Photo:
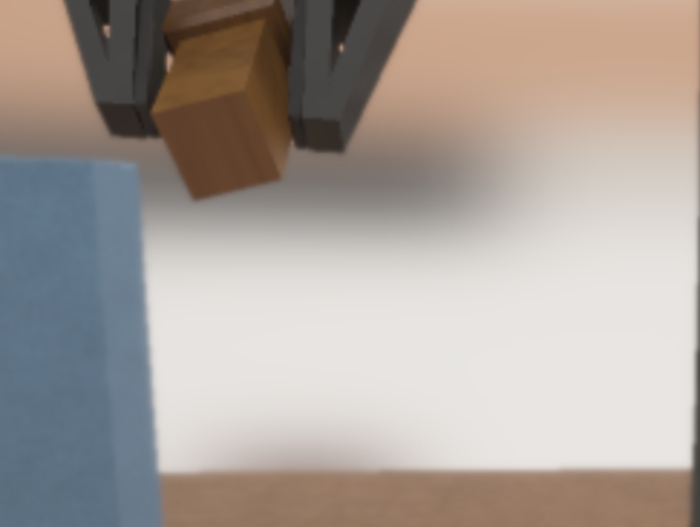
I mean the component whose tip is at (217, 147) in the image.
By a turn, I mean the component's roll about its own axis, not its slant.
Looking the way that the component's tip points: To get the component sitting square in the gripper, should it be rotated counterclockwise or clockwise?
counterclockwise
